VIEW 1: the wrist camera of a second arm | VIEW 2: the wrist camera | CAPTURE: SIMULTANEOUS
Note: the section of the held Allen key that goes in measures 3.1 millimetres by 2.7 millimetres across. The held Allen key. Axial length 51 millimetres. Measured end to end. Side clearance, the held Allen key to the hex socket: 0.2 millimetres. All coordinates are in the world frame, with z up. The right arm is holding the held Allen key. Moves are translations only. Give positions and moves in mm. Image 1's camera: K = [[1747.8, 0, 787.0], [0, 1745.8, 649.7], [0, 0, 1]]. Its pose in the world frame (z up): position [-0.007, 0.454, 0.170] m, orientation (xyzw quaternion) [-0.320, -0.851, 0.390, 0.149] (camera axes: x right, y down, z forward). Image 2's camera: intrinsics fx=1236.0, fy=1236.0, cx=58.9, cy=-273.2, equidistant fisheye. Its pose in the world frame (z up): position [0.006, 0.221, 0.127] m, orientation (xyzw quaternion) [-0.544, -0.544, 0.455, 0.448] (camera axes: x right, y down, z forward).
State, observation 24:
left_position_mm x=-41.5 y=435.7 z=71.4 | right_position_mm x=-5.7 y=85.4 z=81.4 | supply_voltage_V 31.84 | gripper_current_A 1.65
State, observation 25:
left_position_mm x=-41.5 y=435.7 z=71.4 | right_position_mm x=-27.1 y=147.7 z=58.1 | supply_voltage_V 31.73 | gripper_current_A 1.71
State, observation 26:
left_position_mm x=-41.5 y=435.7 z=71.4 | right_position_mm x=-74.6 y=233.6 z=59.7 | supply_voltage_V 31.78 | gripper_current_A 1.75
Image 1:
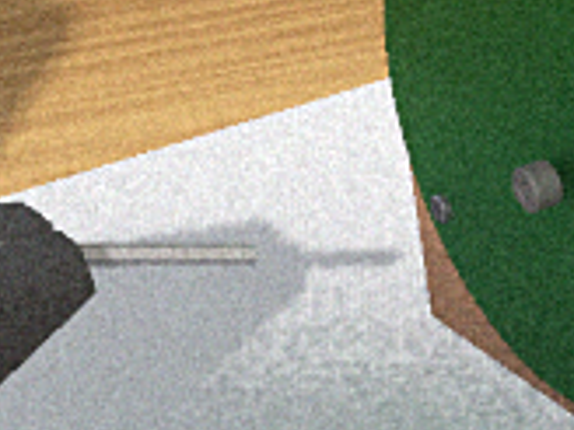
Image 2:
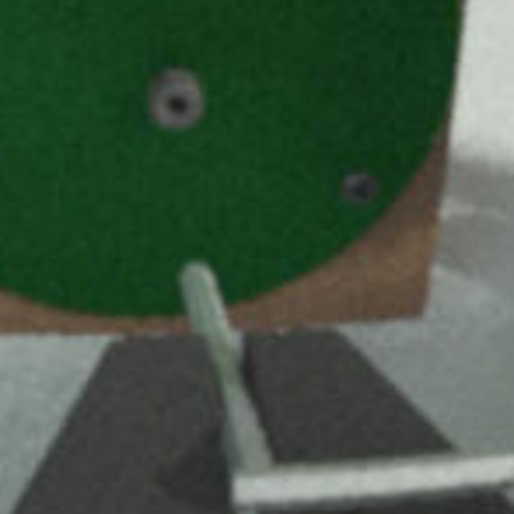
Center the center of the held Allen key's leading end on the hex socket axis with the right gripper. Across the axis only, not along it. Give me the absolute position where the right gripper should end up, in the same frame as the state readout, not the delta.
x=-74.6 y=235.2 z=55.7
